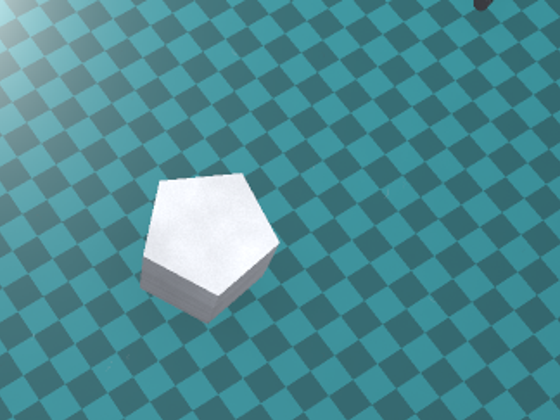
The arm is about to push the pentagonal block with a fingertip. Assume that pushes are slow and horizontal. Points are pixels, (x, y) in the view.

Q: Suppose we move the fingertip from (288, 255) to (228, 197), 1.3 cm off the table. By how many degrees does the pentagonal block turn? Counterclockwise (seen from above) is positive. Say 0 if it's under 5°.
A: 41
